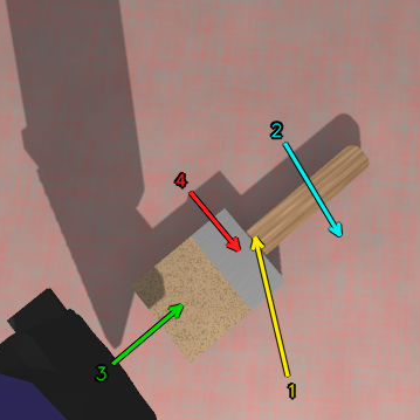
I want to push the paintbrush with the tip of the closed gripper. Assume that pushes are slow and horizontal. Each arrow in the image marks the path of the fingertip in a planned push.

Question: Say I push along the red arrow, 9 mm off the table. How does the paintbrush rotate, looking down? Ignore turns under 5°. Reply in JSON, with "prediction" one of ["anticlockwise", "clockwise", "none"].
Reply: {"prediction": "none"}
